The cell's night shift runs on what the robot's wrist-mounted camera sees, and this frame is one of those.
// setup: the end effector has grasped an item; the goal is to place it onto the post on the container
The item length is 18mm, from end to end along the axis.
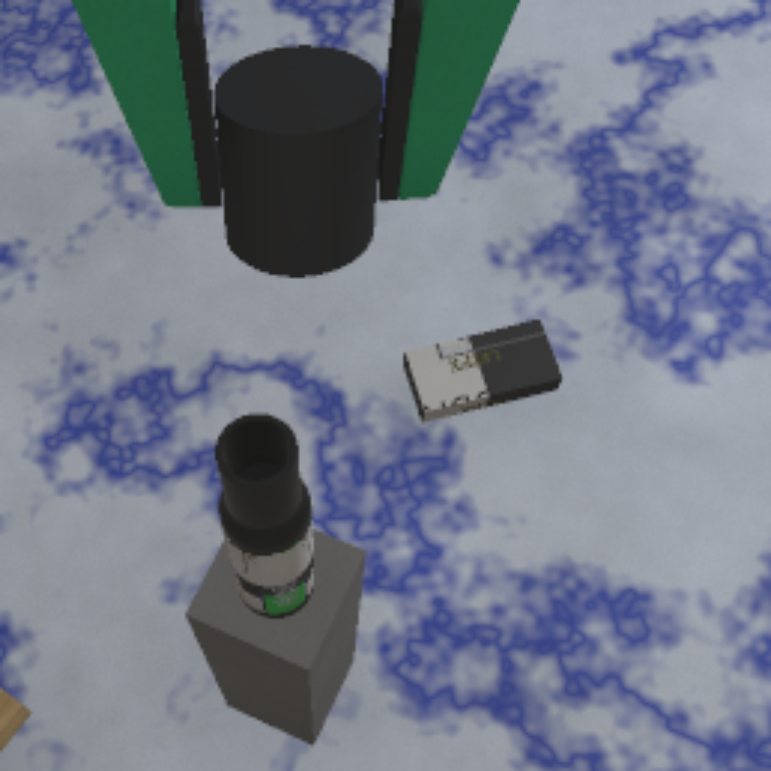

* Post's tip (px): (256, 449)
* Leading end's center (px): (299, 231)
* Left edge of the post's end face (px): (214, 453)
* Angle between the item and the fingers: 16.7°
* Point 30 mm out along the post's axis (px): (240, 341)
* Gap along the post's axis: 3.89 cm
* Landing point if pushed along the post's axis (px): (305, 396)
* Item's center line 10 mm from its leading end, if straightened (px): (297, 171)
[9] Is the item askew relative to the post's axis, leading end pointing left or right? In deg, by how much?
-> 2.2° left
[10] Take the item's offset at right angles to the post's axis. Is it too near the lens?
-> No
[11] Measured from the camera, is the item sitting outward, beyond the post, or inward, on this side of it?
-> Outward
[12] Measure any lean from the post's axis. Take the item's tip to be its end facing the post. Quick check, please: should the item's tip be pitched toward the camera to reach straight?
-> No
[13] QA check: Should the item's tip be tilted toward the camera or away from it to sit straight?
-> The tip should be tilted 15.7° away from the camera.
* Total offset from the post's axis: 1.24 cm
